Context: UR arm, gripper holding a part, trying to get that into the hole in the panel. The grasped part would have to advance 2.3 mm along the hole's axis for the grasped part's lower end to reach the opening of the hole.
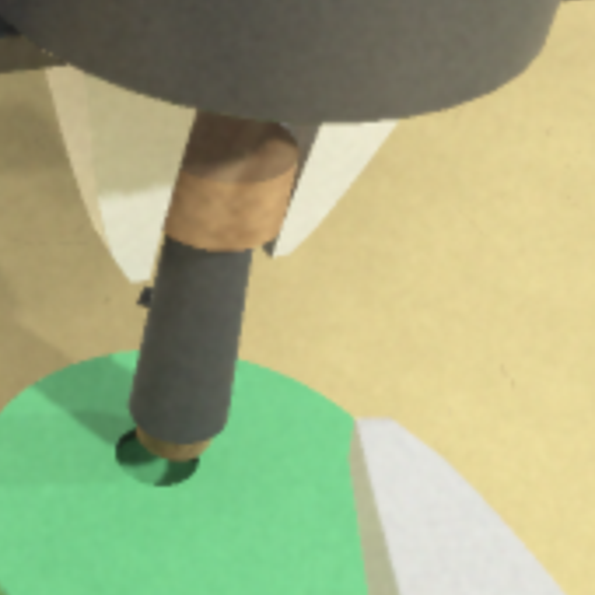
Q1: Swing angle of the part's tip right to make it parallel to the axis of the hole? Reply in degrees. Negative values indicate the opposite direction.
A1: -1
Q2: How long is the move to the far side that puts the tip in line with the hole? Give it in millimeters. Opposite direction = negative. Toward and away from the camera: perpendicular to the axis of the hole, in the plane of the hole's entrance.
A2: -4.3
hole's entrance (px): (157, 455)
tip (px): (173, 434)
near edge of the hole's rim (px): (150, 485)
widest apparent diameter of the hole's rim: 85 px
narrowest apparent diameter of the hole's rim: 60 px
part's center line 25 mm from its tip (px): (191, 335)
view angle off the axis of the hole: 45°
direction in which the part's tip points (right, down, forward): [-0.06, 0.69, 0.72]
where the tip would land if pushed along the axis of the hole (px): (172, 442)
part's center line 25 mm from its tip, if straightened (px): (194, 337)
